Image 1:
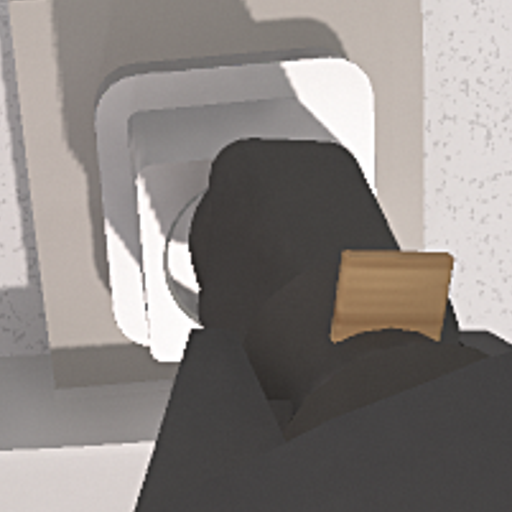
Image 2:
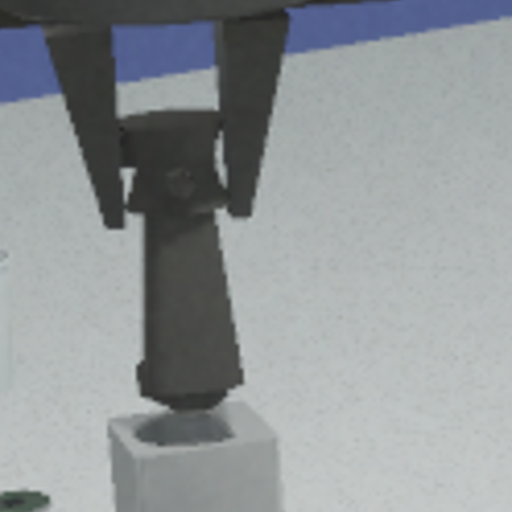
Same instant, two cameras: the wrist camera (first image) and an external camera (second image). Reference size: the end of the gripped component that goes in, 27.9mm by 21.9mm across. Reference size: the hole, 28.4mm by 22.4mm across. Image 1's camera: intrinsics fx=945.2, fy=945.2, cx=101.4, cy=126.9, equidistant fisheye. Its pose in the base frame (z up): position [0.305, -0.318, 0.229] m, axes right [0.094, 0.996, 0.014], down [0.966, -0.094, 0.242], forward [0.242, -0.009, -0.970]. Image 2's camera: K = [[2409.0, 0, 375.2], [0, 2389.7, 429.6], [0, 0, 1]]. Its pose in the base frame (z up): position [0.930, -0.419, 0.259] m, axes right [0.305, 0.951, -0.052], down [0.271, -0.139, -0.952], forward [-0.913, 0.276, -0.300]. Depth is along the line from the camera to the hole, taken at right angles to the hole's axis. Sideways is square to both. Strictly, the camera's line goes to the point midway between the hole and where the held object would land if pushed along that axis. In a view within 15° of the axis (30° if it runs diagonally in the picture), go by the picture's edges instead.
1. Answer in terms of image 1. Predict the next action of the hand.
Twist the gripped component 8 degrees counterclockwise, as seen from its tail end. Shift the gripped component 5.0 mm left and 5.0 mm to the far side. Then push it straight in.
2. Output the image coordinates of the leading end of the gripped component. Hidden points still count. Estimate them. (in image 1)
(270, 228)
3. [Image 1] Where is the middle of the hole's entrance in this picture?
(251, 258)
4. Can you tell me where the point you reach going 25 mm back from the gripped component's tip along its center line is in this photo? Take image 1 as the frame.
(301, 288)
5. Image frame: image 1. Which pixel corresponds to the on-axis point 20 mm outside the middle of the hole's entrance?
(272, 307)
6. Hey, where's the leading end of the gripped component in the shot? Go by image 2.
(195, 405)
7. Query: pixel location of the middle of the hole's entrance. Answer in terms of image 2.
(191, 428)
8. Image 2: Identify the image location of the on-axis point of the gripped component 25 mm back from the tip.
(187, 309)
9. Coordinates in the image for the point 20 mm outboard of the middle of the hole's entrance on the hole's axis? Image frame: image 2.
(185, 351)
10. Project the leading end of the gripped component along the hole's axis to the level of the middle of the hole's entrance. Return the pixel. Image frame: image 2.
(196, 419)
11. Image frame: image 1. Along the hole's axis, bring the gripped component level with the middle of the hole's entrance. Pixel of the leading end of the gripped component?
(265, 220)
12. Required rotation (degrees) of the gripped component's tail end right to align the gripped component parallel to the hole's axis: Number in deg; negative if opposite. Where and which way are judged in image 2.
0
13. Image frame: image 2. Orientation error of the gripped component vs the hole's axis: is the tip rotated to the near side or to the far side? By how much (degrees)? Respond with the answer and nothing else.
1 degree to the near side
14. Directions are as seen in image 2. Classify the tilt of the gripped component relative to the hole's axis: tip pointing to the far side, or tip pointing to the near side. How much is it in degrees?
1 degree to the near side
